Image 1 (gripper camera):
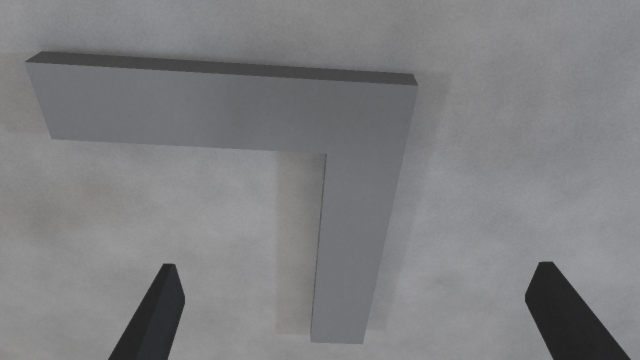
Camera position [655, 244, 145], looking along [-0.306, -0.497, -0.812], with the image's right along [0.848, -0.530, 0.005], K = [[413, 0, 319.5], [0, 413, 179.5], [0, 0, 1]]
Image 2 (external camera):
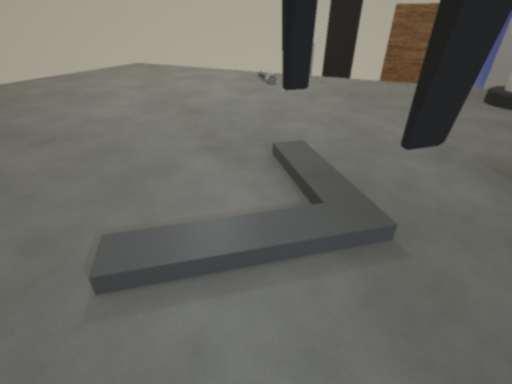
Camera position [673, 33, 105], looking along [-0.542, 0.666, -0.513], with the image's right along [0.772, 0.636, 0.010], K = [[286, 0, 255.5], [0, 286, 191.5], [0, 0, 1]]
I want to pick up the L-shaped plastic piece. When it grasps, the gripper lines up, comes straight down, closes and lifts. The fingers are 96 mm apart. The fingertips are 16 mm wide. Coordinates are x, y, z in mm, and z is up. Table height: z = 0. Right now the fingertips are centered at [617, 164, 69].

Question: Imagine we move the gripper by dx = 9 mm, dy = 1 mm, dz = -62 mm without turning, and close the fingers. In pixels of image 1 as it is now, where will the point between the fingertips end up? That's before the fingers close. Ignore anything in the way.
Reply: [361, 145]

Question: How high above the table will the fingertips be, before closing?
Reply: 7 mm

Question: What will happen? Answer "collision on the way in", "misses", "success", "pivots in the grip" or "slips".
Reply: collision on the way in

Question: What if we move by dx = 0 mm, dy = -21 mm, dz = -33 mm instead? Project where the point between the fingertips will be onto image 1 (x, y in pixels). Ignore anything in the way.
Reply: [377, 241]
